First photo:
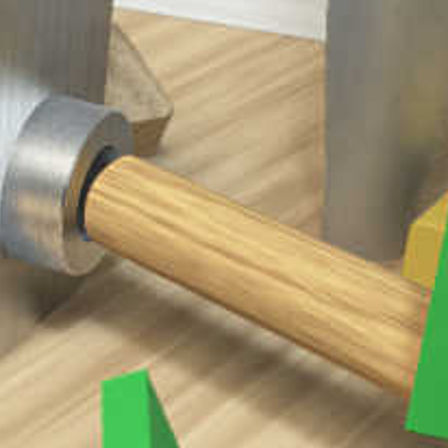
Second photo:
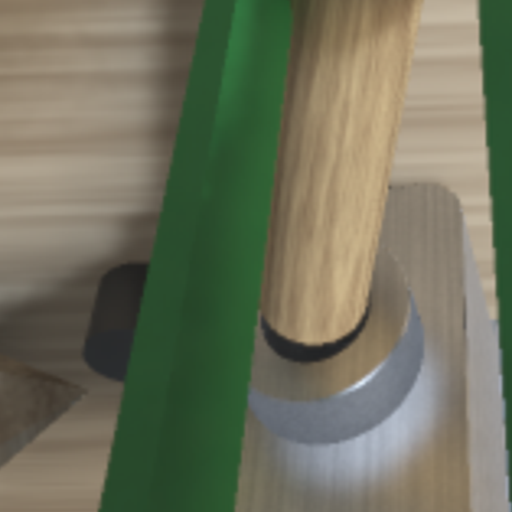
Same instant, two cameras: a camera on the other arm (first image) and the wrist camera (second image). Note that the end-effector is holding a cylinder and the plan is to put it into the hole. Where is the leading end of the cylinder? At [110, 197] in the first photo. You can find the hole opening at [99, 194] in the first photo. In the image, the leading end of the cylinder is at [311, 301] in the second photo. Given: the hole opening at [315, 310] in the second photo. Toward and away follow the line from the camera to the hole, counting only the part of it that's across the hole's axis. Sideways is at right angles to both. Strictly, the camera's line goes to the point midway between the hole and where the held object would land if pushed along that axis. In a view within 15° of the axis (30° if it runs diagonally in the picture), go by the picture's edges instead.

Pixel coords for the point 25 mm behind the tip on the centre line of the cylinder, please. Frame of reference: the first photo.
[210, 245]
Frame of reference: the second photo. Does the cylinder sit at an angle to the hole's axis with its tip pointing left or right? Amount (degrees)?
17.3 degrees left
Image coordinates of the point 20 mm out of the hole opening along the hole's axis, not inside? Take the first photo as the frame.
[195, 220]
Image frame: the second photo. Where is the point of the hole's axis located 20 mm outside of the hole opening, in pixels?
[286, 237]
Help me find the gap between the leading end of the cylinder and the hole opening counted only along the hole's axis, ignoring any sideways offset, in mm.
2.4
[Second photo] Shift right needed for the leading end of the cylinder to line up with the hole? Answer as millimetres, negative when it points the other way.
+0.1
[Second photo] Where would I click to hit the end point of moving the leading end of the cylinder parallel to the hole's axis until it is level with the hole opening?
[314, 309]
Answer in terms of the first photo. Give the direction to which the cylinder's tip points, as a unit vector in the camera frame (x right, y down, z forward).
[-0.71, -0.41, 0.57]
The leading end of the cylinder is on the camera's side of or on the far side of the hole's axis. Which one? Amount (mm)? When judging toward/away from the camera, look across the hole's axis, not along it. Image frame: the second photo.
0.2 mm to the far side
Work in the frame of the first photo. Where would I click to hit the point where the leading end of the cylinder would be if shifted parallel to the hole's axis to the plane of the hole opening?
[99, 194]
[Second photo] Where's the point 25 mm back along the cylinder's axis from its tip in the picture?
[325, 204]
